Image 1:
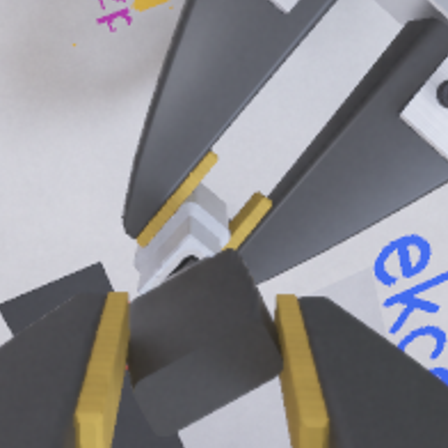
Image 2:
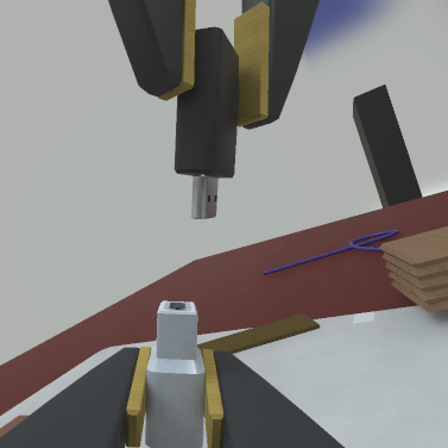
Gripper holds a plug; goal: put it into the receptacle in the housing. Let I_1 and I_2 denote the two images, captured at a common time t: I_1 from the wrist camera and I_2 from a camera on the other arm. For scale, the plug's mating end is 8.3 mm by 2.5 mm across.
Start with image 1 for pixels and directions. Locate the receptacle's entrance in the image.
x=179, y=277

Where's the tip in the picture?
x=188, y=276

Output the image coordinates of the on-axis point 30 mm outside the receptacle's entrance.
x=169, y=402

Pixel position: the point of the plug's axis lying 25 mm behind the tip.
x=206, y=366

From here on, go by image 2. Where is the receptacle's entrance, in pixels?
x=177, y=306

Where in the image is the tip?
x=204, y=217

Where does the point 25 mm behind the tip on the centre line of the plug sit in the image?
x=212, y=62

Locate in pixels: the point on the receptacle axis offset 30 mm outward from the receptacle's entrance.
x=181, y=148

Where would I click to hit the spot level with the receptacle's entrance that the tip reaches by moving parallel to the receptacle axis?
x=201, y=313

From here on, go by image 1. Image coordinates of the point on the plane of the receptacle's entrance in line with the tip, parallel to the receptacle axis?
x=190, y=226

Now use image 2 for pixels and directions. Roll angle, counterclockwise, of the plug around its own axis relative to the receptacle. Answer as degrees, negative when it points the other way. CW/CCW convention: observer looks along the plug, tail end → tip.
-21

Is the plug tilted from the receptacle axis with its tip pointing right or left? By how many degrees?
left, 1°

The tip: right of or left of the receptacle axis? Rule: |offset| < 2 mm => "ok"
right

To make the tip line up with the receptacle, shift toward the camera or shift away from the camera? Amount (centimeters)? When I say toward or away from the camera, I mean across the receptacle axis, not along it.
away, 0.73 cm

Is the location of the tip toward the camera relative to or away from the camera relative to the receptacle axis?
toward

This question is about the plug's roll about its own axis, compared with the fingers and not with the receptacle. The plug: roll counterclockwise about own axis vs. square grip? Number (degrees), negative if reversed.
28

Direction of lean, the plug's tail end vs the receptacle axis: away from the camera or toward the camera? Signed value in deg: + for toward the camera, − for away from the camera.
9

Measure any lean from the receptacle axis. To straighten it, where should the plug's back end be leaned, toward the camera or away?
It should be leaned away from the camera.
